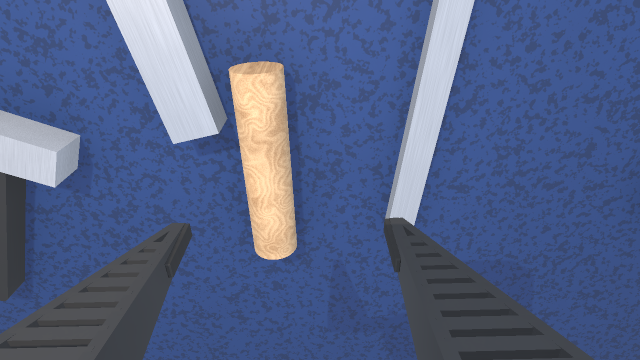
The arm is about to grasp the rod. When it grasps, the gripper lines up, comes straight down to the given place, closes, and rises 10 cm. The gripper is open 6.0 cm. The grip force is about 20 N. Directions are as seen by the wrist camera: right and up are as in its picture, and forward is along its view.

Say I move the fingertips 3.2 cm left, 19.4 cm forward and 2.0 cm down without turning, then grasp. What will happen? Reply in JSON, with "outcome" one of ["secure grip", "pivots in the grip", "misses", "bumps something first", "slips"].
{"outcome": "secure grip"}

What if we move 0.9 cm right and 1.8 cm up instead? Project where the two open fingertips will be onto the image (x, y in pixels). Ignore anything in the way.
(218, 169) and (411, 165)

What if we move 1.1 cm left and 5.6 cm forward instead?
(208, 213) and (338, 210)
